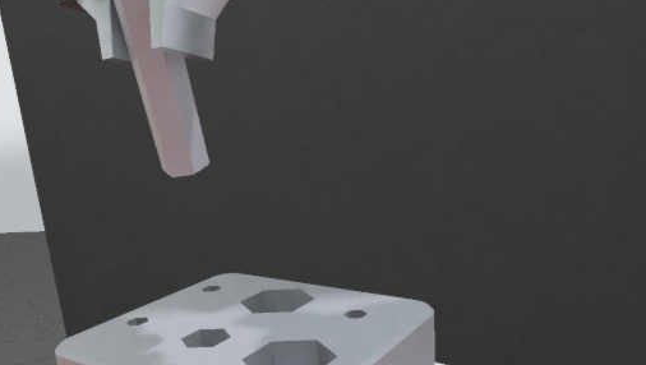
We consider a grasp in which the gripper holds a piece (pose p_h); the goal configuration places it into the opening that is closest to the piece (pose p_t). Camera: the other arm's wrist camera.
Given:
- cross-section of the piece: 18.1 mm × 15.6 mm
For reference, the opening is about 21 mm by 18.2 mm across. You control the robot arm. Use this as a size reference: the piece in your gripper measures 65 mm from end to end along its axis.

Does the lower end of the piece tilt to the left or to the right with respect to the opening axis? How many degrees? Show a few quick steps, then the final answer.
Lower end at (186, 168)
50 mm back along its center line: (149, 29)
If it were straight, that would be at (167, 26)
The difference has a component of 17.7 px to the left
At about 2.98 px/mm, that's 17.7 / 2.98 = 5.9 mm
Its top leans asin(5.9 / 50) = 7° that way, so its lower end points to the right
Answer: right, 7 degrees

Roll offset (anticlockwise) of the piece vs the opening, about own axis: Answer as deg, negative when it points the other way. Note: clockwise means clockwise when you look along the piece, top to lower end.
3

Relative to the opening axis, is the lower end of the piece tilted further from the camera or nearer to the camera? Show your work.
If it were straight, the piece would be seen about 83° from end-on
It's seen about 70° from end-on
Its top leans 83 - 70 = 13° nearer to the camera, so its lower end points further from the camera
Answer: further

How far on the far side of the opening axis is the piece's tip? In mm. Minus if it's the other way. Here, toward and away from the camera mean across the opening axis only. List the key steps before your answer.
Lower end at (186, 168), opening at (206, 337)
Gap along the axis ≈ 68.5 mm
Pushed straight in, it lands at (208, 336)
Its miss has a component of 1.1 px further from the camera
Scale that way ≈ 0.94 px/mm
Offset = 1.1 / 0.94 = 1.2 mm
Answer: 1.2
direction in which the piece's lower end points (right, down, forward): [0.14, 0.84, 0.52]
